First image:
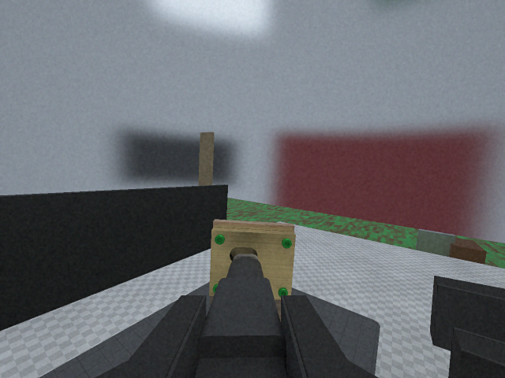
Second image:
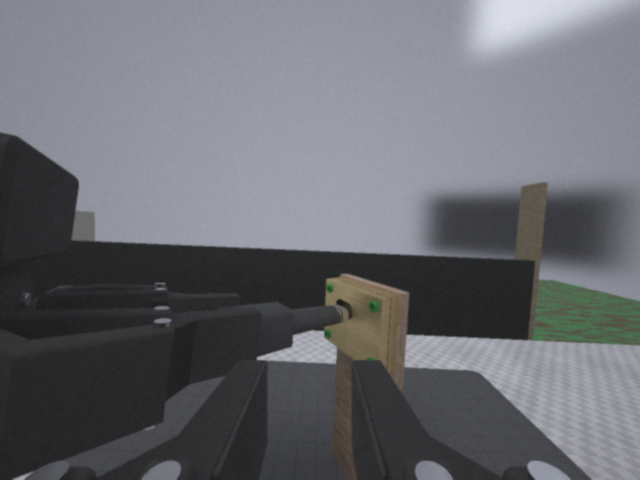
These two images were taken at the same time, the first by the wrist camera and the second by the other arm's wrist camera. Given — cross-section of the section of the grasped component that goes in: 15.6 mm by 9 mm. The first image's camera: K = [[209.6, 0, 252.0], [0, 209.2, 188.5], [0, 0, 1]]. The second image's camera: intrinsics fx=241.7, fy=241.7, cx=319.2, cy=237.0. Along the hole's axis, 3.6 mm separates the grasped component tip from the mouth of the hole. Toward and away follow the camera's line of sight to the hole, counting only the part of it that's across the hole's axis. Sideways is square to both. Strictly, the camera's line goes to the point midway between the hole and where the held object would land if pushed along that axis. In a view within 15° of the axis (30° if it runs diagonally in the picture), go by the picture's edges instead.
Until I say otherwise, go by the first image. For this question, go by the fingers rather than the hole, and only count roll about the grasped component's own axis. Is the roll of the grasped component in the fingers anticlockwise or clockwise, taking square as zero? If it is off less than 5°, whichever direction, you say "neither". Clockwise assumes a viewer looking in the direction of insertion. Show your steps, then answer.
Across its tip, its midline runs from (233, 260) to (257, 260)
Square in the fingers, that would run from (233, 260) to (257, 260)
So it's rolled about 0°
=> neither

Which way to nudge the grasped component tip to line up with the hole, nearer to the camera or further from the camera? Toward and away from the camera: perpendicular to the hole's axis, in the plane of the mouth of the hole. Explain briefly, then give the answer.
The first image: tip at (245, 260), hole at (243, 255)
The second image: tip at (340, 312), hole at (343, 309)
Let g be the gap along the axis, d the offset away from the first image's camera, and s the offset to the right in the first image
s ≈ 1.7 mm
In the first image it looks 2.7 mm out along the axis: 0.4 g + 0.92 d - 0.01 s = 2.7
In the second image it looks 2.3 mm out along the axis: 0.79 g + 0.28 d - 0.54 s = 2.3
Solving: g = 3.6 mm, d = 1.4 mm
=> Nearer

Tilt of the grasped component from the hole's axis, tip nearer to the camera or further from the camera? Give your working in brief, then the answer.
If it were straight, the grasped component would be seen about 25° from end-on
It's seen about 23° from end-on
Its rear end leans 25 - 23 = 2° nearer to the camera, so its tip points further from the camera
=> Further

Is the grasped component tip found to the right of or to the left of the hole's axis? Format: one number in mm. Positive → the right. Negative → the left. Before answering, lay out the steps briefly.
Tip at (245, 260), hole at (243, 255)
Gap along the axis ≈ 3.6 mm
Pushed straight in, it lands at (246, 258)
Its miss has a component of 2.7 px to the right
Scale that way ≈ 1.57 px/mm
Offset = 2.7 / 1.57 = 1.7 mm
=> 1.7

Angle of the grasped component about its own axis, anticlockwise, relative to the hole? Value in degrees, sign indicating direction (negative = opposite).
3

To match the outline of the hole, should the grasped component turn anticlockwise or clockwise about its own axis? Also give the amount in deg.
Clockwise, 3°
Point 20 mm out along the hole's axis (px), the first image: (241, 271)
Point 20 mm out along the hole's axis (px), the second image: (318, 314)
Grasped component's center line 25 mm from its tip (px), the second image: (308, 318)
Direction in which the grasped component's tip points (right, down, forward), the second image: [0.82, 0.04, 0.57]
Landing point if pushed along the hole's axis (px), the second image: (345, 312)

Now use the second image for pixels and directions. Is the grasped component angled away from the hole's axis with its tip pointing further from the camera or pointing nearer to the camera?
Further

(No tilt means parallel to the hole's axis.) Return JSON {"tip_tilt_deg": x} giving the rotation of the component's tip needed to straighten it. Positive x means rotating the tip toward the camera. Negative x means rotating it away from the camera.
{"tip_tilt_deg": 2}

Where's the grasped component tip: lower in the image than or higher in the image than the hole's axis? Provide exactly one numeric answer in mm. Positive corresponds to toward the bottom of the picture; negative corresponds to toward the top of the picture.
2.0

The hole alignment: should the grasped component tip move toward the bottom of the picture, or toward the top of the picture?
Up
